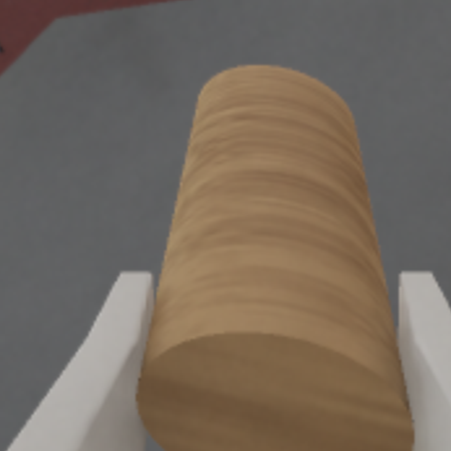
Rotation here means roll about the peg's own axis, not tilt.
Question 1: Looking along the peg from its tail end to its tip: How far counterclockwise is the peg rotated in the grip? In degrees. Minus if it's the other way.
-16
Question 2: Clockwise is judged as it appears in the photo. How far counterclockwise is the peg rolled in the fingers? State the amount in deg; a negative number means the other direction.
-16
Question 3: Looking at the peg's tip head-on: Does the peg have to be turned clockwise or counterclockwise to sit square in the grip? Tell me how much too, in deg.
16° clockwise
